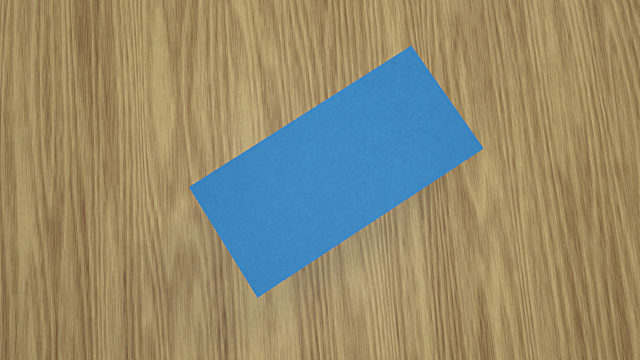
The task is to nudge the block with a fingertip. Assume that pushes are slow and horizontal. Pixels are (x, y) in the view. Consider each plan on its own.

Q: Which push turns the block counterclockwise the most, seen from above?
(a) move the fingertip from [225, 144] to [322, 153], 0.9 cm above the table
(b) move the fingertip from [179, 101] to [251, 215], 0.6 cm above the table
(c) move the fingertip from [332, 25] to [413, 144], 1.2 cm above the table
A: (b)

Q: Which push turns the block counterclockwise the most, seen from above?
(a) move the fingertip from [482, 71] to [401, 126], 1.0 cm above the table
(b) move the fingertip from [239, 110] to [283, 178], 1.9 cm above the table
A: (b)

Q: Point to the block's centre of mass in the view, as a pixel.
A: [335, 172]

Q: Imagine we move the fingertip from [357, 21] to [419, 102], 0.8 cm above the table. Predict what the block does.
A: It slides, and turns clockwise by about 20° (seen from above).

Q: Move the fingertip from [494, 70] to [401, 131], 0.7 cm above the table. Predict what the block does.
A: It slides along with almost no turn.

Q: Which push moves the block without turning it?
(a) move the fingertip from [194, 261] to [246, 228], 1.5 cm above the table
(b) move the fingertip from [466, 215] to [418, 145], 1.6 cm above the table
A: (a)
